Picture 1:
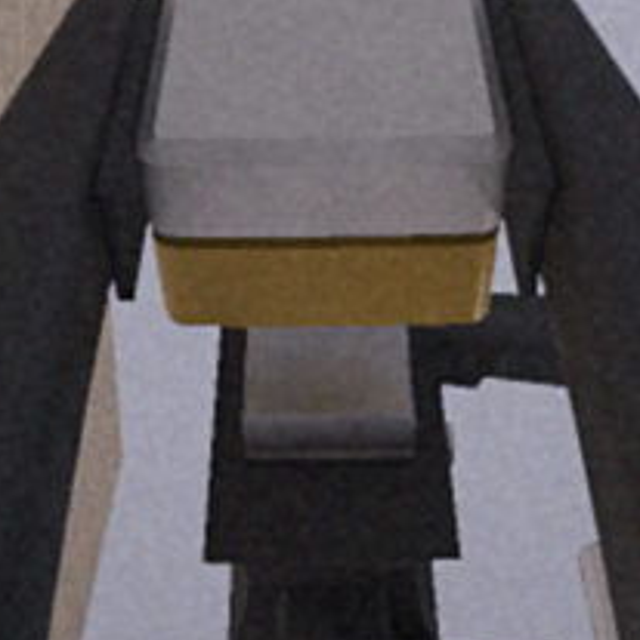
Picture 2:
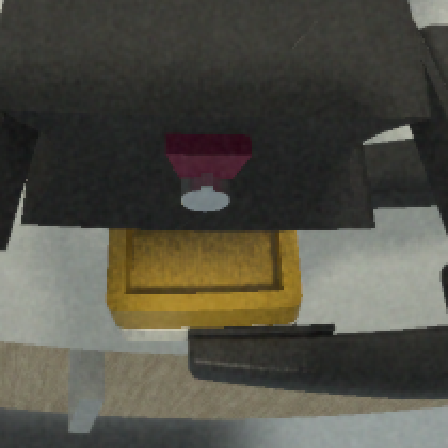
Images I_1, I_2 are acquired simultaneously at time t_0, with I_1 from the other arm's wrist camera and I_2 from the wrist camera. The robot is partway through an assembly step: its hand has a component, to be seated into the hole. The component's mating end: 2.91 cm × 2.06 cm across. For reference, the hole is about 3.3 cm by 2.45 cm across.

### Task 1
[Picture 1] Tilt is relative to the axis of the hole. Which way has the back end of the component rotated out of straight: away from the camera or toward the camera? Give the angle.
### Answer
Toward the camera, 5°
